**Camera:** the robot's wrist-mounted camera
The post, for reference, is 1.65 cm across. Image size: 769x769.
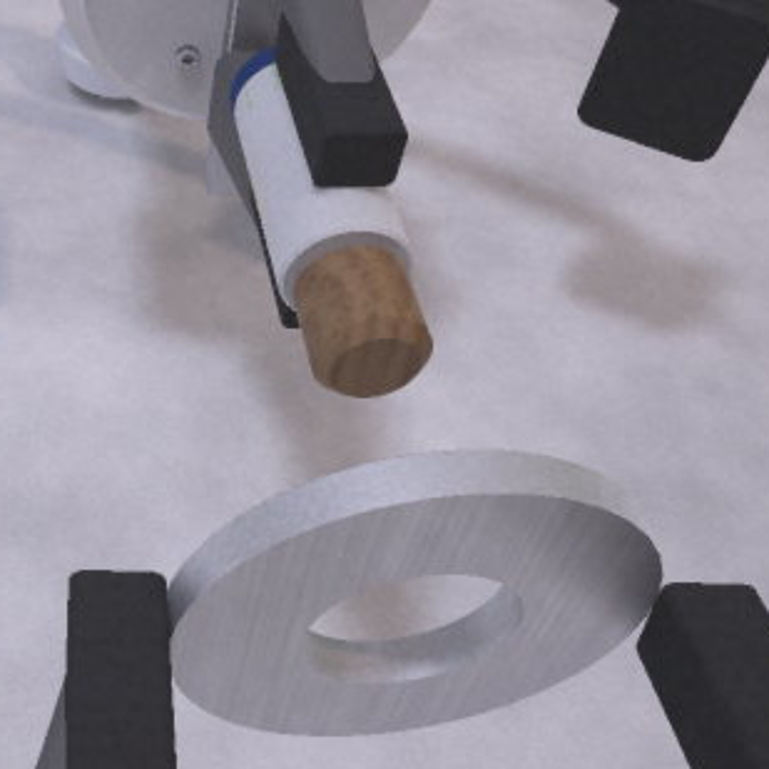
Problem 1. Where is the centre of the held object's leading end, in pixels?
(398, 589)

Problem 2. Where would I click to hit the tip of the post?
(375, 369)

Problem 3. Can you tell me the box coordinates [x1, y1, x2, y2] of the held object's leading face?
[162, 447, 641, 695]

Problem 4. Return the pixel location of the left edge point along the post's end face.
(330, 381)

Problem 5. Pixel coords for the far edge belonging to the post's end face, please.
(383, 395)

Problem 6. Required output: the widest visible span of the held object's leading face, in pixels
488 px

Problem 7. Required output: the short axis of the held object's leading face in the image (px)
229 px

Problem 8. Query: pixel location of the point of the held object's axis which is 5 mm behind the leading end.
(410, 630)

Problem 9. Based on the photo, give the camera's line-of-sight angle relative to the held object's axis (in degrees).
63.5 deg

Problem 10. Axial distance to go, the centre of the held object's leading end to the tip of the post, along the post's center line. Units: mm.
31.3 mm

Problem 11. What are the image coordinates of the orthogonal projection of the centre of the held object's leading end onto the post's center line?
(443, 581)

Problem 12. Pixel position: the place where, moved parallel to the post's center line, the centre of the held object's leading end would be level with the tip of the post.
(337, 375)

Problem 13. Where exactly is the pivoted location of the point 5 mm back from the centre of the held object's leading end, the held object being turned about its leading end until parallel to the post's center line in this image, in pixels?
(410, 630)

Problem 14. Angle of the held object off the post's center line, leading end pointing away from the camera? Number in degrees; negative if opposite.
0.0
